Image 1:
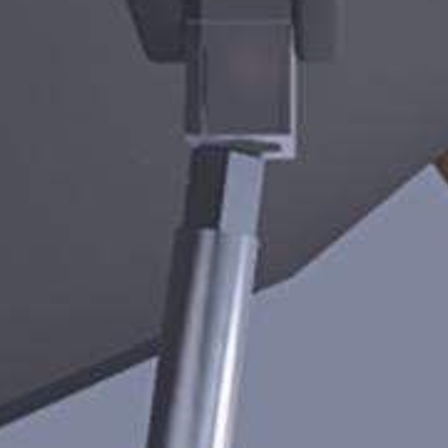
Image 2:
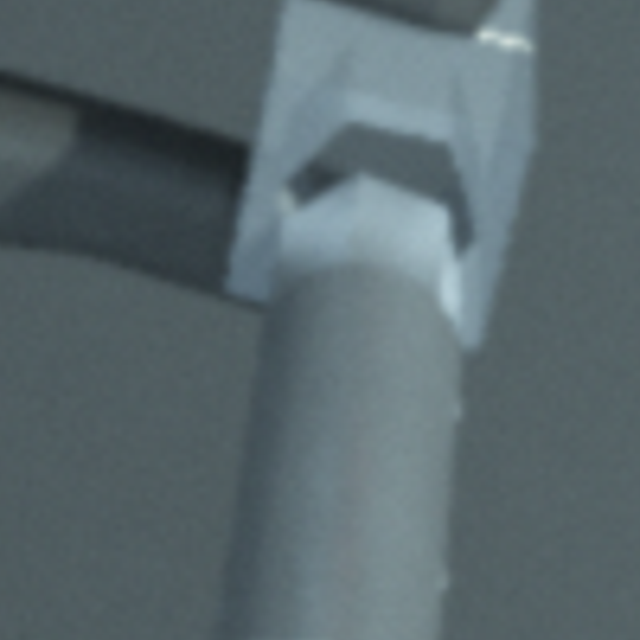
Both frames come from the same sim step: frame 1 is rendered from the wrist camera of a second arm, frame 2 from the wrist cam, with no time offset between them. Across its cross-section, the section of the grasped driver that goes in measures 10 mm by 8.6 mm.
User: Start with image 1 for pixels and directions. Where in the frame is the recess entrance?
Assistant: (242, 147)

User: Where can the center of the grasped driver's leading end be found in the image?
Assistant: (227, 152)

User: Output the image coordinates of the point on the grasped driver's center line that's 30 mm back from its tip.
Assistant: (194, 401)

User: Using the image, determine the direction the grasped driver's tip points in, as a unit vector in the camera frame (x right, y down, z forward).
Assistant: [0.12, -0.99, 0.08]

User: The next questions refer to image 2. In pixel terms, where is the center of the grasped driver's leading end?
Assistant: (371, 253)

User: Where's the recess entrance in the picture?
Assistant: (377, 215)

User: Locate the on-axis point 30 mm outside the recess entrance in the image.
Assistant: (355, 467)

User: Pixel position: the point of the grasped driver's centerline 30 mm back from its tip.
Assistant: (333, 579)

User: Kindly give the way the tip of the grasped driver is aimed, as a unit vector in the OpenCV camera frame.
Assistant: [0.05, -0.65, 0.76]

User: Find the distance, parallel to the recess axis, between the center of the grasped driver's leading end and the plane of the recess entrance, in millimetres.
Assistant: 0.6 mm

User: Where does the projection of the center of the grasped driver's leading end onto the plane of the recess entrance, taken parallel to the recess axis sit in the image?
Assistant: (372, 248)

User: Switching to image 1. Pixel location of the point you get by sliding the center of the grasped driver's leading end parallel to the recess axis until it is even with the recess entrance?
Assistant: (227, 147)

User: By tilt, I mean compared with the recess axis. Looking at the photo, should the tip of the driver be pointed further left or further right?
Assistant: It should be pointed further left.

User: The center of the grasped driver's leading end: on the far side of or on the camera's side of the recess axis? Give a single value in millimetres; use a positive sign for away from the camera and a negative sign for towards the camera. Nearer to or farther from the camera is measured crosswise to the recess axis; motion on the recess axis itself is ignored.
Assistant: 0.3

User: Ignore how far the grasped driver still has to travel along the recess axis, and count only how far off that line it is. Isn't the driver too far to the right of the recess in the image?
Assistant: No

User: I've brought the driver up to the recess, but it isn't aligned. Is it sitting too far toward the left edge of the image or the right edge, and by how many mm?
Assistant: The left edge, 1.8 mm

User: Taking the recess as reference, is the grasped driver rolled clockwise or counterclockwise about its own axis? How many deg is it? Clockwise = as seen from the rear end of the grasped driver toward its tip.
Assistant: Clockwise, 10°

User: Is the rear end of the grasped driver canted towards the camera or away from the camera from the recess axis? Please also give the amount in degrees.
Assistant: Away, 1°
